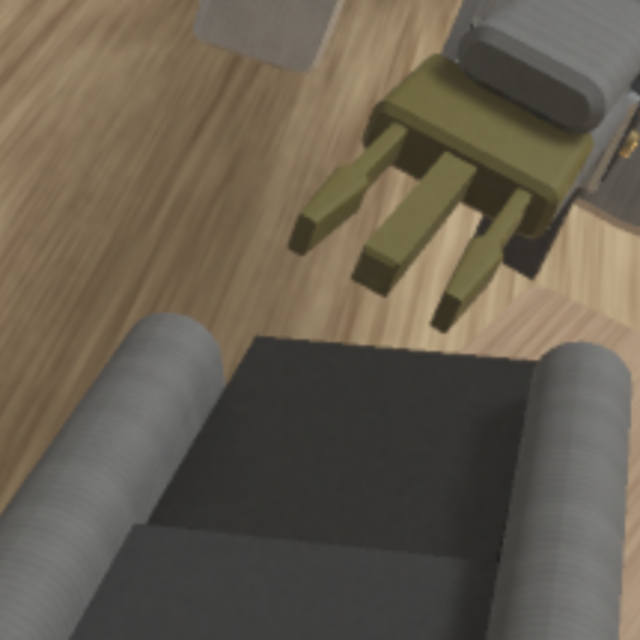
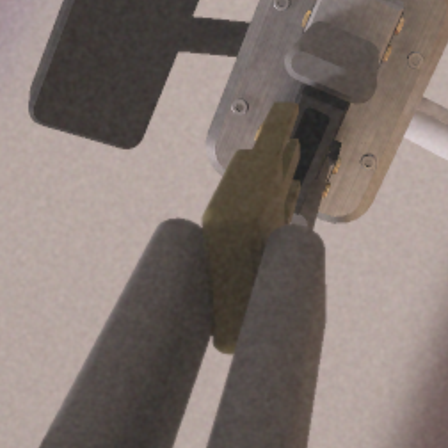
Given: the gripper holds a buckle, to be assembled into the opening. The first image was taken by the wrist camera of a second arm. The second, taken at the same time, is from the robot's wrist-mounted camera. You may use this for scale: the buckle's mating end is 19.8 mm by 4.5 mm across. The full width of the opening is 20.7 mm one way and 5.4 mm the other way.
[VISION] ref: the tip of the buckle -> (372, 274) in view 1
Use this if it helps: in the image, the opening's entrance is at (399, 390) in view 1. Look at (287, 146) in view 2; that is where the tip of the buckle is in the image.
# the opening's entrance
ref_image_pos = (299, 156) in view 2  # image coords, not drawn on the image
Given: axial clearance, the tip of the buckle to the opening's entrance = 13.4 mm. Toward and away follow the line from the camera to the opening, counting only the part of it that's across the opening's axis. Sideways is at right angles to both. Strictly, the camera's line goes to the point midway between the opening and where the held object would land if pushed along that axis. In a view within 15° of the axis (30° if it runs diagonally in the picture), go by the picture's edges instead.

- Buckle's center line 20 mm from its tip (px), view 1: (445, 186)
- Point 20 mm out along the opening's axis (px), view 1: (445, 267)
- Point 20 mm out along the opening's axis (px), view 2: (284, 192)
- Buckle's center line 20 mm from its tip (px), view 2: (265, 203)
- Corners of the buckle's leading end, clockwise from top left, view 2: (273, 101), (298, 102), (300, 189), (276, 188)
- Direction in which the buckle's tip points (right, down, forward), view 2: [0.12, -0.41, 0.91]
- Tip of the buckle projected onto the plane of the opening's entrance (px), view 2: (297, 126)
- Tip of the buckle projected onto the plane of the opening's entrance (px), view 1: (333, 357)
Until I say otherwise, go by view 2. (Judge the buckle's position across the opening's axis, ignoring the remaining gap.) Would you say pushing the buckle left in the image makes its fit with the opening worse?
Yes
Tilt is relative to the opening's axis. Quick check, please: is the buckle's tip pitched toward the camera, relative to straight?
Yes
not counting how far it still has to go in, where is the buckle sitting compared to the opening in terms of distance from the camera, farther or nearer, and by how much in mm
nearer, 6 mm
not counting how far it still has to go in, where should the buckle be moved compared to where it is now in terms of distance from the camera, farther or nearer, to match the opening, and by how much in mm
farther, 6 mm
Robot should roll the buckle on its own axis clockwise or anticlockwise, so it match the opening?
clockwise
